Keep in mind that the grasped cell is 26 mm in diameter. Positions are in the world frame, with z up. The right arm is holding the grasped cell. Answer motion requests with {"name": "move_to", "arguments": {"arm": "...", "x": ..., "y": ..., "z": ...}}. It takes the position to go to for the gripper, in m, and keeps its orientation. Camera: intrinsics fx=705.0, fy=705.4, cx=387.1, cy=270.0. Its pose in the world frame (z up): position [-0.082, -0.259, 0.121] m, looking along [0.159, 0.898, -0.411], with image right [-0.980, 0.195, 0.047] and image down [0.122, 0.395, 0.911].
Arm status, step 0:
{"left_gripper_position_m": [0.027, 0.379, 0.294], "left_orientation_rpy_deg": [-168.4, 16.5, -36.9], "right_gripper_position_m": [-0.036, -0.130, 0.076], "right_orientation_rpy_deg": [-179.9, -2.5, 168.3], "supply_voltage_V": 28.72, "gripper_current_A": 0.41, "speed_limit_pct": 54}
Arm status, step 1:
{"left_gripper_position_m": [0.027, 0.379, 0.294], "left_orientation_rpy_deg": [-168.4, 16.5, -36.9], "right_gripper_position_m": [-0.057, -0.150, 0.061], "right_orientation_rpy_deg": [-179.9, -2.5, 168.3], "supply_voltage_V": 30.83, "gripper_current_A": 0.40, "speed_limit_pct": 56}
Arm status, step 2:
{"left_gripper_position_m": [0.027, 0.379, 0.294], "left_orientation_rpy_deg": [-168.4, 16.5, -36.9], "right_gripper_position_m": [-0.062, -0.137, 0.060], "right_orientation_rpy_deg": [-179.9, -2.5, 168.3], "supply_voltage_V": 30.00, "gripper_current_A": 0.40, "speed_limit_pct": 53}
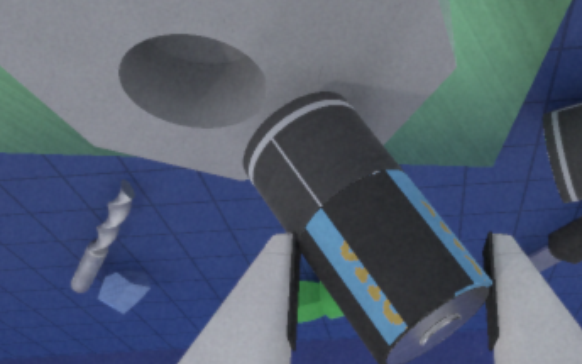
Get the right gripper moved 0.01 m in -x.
{"name": "move_to", "arguments": {"arm": "right", "x": -0.072, "y": -0.137, "z": 0.060}}

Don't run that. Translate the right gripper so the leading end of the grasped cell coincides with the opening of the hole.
{"name": "move_to", "arguments": {"arm": "right", "x": -0.045, "y": -0.150, "z": 0.053}}

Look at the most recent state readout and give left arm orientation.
[-168.4, 16.5, -36.9]
